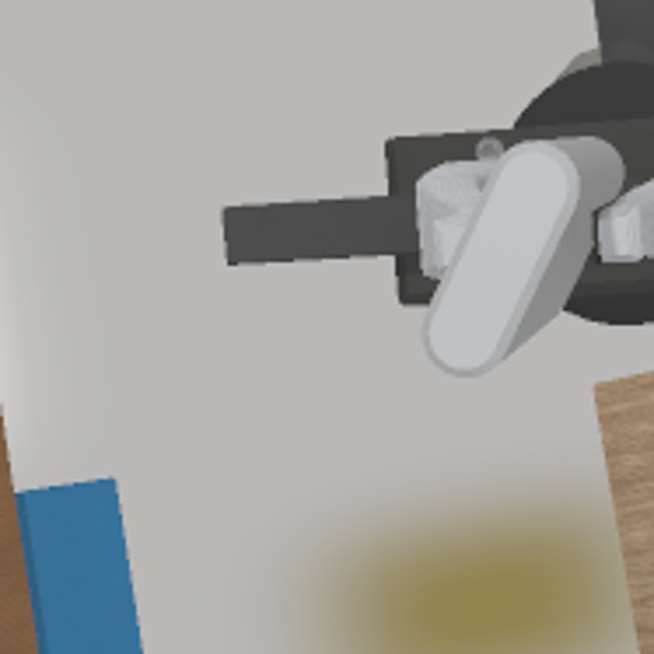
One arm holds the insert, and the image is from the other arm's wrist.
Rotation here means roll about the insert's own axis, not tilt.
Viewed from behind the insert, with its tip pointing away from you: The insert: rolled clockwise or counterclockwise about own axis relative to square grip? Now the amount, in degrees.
counterclockwise, 30°
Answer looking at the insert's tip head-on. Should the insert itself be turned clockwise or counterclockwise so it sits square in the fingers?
counterclockwise
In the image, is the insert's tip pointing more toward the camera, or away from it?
toward
